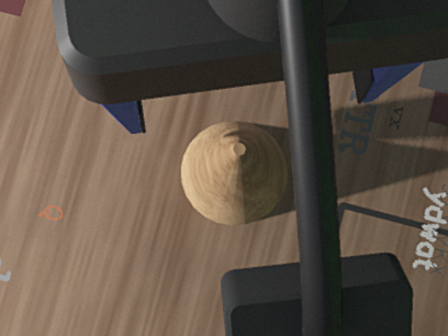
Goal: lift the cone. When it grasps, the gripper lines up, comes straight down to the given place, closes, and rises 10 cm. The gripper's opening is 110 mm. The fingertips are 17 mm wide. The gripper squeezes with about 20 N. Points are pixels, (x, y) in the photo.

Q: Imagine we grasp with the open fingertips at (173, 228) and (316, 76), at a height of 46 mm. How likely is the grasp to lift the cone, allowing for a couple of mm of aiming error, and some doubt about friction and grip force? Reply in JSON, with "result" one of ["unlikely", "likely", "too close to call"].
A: {"result": "too close to call"}
